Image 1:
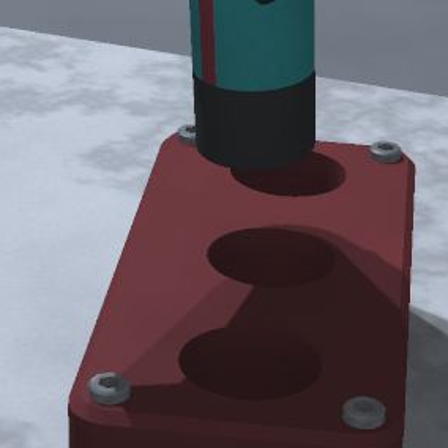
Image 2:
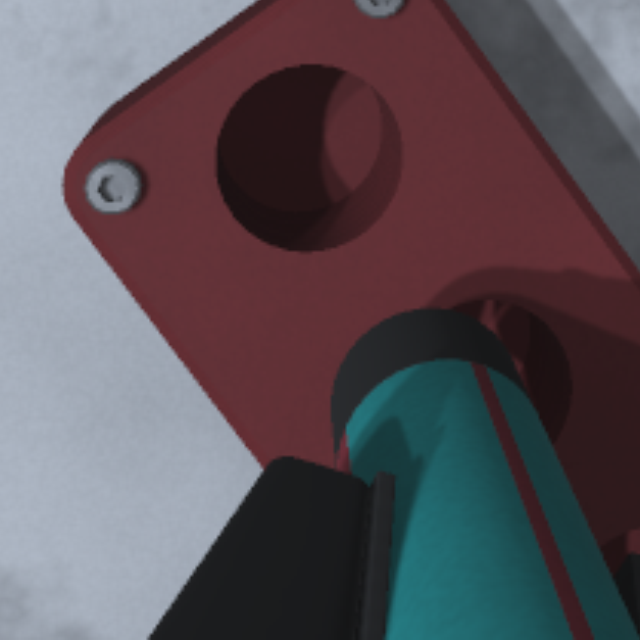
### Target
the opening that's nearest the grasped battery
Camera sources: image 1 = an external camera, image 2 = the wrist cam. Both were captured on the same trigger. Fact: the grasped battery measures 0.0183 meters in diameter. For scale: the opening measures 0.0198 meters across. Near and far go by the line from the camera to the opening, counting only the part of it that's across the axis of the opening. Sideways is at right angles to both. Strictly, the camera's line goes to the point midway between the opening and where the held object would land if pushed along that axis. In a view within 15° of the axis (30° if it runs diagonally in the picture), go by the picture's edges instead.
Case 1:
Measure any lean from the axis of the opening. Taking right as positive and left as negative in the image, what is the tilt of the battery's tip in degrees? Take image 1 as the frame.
4°

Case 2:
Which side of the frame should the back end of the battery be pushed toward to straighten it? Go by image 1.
Right

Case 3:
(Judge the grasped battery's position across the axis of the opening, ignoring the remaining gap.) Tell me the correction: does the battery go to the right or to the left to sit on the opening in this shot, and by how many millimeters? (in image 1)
To the right, 3.4 millimeters

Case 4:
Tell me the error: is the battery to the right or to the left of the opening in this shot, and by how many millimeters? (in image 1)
To the left, 3.4 millimeters

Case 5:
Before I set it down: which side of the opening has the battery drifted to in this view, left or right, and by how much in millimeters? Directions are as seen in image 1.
Left, 3.4 millimeters

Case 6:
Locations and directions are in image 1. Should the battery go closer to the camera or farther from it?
Closer

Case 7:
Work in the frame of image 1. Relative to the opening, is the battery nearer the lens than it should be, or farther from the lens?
Farther

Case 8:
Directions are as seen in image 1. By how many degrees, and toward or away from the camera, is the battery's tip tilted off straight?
3 degrees, away from the camera.
